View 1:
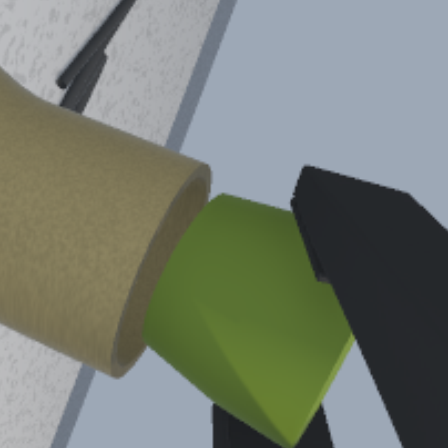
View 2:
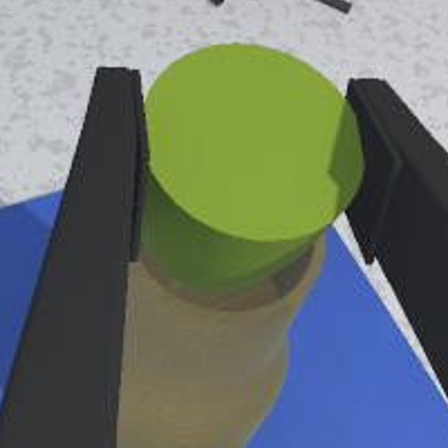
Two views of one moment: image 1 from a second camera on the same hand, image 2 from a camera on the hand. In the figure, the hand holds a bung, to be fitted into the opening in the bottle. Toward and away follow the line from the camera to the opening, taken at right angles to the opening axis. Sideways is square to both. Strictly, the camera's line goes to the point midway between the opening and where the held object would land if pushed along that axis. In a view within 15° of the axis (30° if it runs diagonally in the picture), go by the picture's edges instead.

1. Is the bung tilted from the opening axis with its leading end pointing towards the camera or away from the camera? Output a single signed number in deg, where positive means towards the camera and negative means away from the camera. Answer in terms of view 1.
-4

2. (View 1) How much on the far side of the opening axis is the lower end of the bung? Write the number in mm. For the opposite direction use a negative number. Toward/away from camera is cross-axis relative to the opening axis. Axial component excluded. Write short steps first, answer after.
View 1: leading end at (187, 269), opening at (163, 272)
View 2: leading end at (214, 220), opening at (224, 228)
Let g be the gap along the axis, d the offset away from view 1's camera, and s the offset downward in view 1
s ≈ -1.9 mm
In view 1 it looks 3.2 mm out along the axis: 0.98 g + 0.19 d = 3.2
In view 2 it looks 0.7 mm out along the axis: 0.56 g + 0.83 d - 0.1 s = 0.7
Solving: g = 3.6 mm, d = -1.8 mm
So: -1.8

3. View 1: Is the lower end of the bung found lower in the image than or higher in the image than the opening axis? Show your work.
Leading end at (187, 269), opening at (163, 272)
Gap along the axis ≈ 3.6 mm
Pushed straight in, it lands at (166, 260)
Its miss has a component of 11.9 px up in the image
Scale that way ≈ 6.43 px/mm
Offset = 11.9 / 6.43 = 1.9 mm
So: higher

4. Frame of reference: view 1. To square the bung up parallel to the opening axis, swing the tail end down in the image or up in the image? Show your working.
Leading end at (187, 269)
20 mm back along its center line: (302, 330)
If it were straight, that would be at (308, 320)
The difference has a component of 11.3 px down in the image
At about 6.68 px/mm, that's 11.3 / 6.68 = 1.7 mm
Its tail end leans asin(1.7 / 20) = 5° that way, so its leading end points up in the image
So: up
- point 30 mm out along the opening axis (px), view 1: (341, 347)
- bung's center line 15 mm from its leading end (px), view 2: (235, 177)
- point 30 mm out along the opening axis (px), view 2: (260, 119)
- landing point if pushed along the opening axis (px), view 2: (210, 232)
